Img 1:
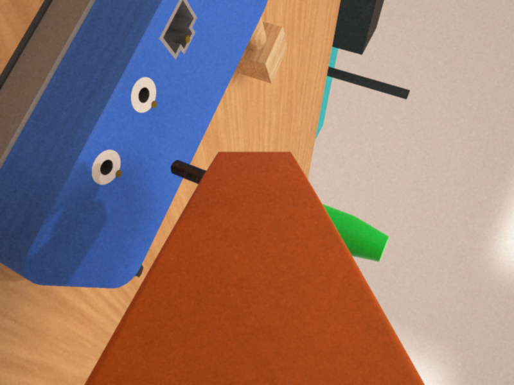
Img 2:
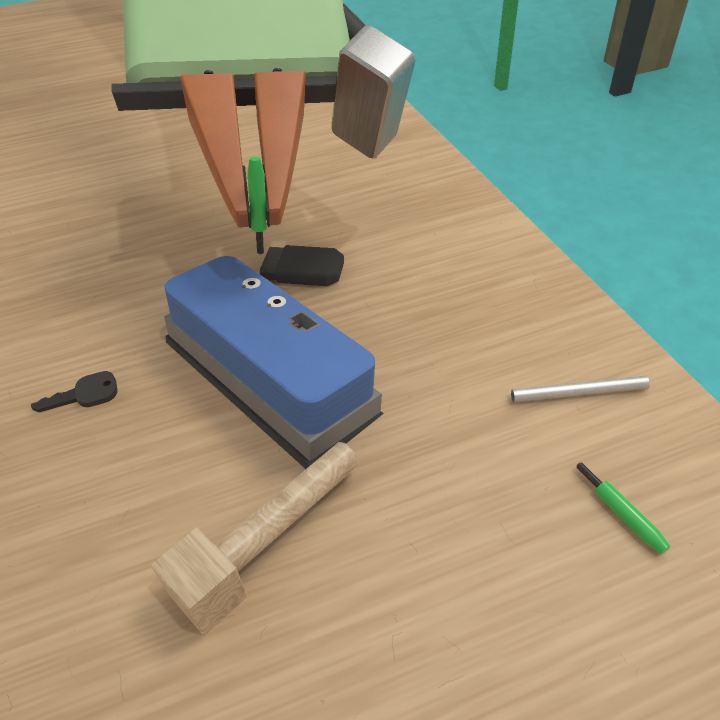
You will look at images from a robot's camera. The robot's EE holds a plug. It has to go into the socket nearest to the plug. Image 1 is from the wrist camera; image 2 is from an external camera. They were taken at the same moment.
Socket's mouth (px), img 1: (106,167)
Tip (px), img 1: (174,166)
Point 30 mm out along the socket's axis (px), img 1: (203,208)
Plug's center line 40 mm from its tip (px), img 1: (337,230)
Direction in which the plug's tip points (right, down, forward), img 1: [-0.86, -0.33, 0.38]
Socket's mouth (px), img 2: (251,283)
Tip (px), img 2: (260,253)
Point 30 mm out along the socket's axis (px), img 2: (246,233)
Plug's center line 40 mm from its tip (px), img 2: (256,177)
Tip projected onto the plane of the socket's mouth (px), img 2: (263,285)
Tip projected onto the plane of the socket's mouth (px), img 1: (109,141)
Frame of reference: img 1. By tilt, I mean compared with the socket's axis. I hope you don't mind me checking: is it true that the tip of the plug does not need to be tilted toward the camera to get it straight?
No
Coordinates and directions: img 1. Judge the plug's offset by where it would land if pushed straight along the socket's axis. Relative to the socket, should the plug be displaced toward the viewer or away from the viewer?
Away from the viewer
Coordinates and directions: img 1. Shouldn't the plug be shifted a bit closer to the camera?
No
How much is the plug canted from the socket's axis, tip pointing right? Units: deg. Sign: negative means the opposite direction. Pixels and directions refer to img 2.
-1
